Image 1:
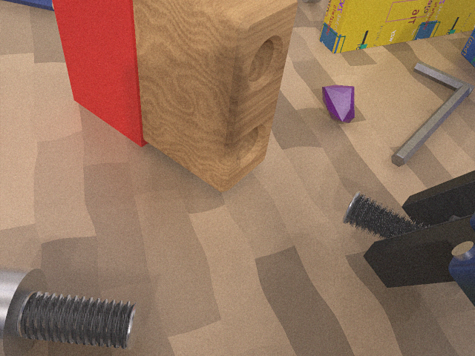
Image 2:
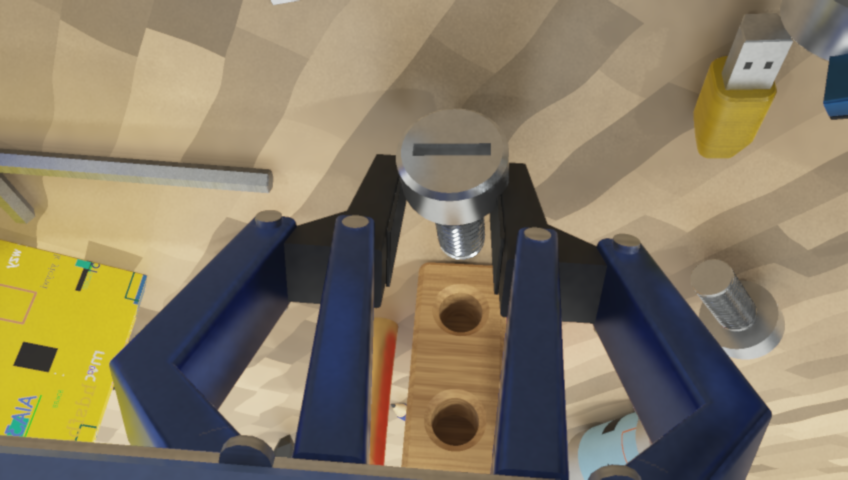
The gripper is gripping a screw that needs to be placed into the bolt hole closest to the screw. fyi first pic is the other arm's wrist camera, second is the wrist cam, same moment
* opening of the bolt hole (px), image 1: [251, 146]
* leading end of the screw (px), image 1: [350, 206]
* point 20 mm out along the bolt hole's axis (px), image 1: [297, 174]
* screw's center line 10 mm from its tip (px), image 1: [379, 221]
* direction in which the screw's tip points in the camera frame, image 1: [-0.82, -0.43, 0.37]
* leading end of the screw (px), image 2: [461, 239]
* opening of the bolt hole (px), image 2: [460, 309]
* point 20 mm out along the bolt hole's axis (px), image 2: [462, 278]
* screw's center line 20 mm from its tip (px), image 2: [457, 197]
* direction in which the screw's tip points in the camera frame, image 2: [0.10, 0.47, 0.88]
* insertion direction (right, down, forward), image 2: [0.03, 0.52, 0.86]
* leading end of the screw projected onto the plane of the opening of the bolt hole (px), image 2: [459, 307]
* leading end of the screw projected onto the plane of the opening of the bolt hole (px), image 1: [252, 146]
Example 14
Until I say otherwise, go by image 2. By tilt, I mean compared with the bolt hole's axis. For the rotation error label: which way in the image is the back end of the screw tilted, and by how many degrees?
Left, 4°
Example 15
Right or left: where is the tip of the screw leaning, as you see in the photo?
right
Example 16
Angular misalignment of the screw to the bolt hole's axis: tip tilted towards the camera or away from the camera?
away
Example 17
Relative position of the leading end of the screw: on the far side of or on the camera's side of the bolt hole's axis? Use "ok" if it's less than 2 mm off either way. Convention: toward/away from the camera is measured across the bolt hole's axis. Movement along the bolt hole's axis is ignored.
ok
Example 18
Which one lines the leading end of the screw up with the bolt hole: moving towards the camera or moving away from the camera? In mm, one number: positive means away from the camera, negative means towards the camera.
-0.6
